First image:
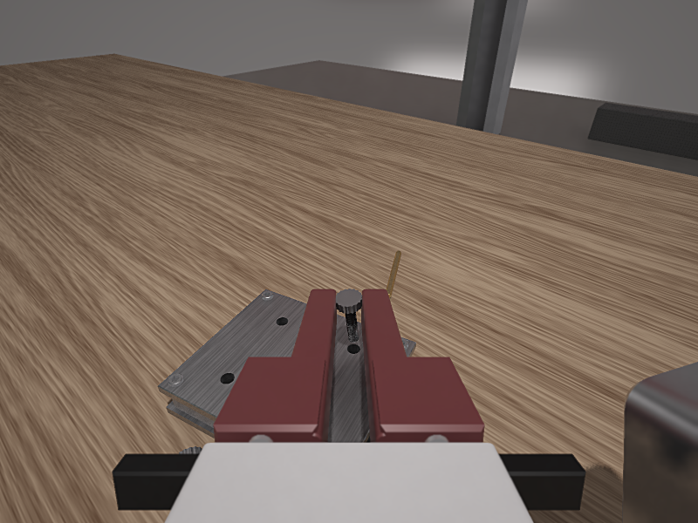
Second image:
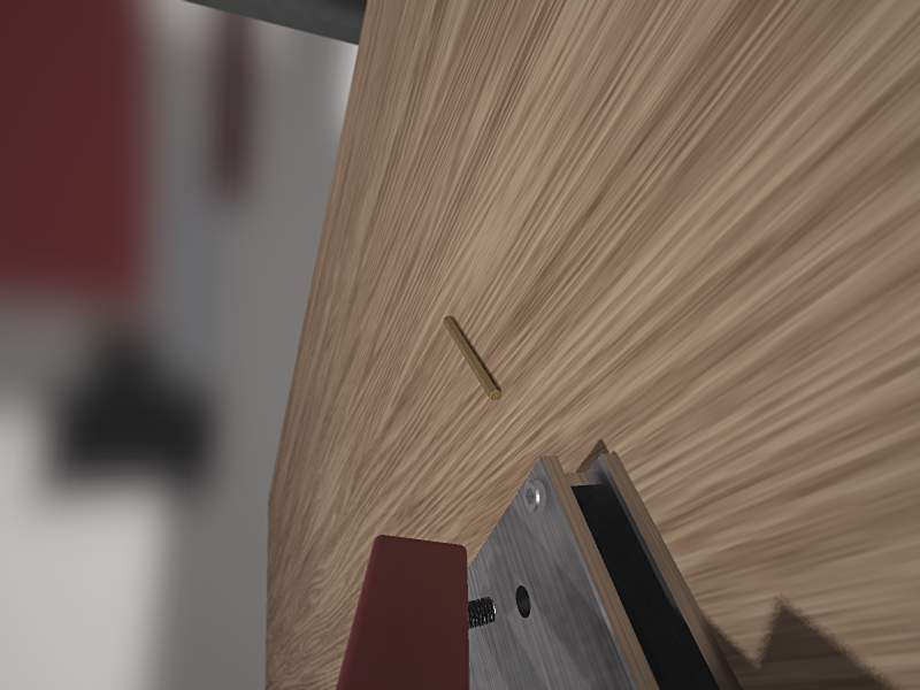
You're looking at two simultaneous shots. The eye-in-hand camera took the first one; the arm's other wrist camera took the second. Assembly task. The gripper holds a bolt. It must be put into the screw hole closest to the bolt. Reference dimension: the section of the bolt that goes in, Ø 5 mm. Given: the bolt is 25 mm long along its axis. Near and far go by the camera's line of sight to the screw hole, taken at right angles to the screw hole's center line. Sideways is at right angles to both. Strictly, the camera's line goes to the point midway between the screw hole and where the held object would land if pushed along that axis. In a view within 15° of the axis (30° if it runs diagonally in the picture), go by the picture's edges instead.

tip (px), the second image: [491, 609]
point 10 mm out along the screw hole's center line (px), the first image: [353, 333]
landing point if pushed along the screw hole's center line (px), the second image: [524, 604]
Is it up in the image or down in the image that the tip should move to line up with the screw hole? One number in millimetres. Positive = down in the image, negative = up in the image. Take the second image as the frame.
-0.5
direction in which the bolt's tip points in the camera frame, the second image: [0.93, -0.05, 0.36]
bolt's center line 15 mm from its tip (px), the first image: [350, 314]
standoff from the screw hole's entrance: 7.4 mm
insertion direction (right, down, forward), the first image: [0.00, 0.83, 0.56]
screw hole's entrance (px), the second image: [523, 601]
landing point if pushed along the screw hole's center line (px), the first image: [353, 350]
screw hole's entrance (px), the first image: [353, 348]
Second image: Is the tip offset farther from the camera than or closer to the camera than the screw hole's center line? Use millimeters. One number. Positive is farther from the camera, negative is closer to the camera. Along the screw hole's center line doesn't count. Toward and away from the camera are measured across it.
-0.6
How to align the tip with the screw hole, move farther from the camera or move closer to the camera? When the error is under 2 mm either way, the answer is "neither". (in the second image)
neither
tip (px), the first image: [353, 338]
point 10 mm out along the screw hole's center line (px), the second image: [478, 608]
